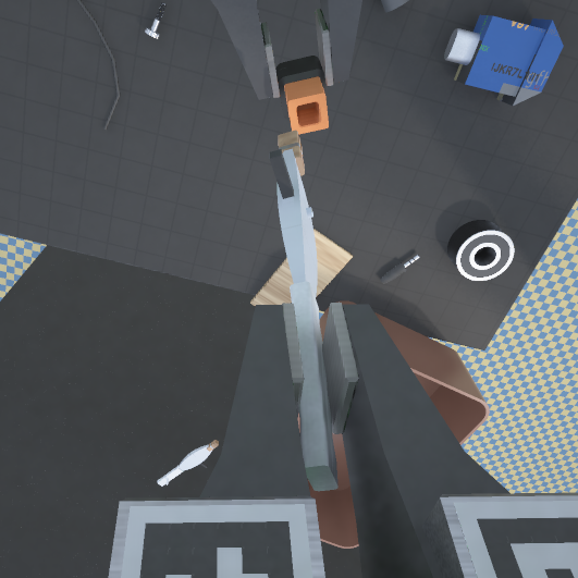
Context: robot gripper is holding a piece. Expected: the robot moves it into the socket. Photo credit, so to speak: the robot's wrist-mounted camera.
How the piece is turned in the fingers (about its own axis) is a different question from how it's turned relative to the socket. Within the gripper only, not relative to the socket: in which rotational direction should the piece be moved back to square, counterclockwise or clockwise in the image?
Clockwise
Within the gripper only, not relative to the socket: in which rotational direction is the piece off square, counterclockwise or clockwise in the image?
Counterclockwise
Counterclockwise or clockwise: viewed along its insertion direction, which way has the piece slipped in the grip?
It has slipped counterclockwise in the grip.
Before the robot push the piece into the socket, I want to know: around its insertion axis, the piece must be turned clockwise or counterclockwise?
Clockwise
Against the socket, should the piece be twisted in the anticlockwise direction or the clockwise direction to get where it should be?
clockwise
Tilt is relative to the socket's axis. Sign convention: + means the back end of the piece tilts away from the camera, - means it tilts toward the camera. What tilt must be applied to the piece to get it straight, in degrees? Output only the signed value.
-2.0
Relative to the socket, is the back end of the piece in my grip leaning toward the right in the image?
No
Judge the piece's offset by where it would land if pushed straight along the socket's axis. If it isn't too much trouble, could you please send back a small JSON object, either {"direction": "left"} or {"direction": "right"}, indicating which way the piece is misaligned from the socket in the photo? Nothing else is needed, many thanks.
{"direction": "left"}
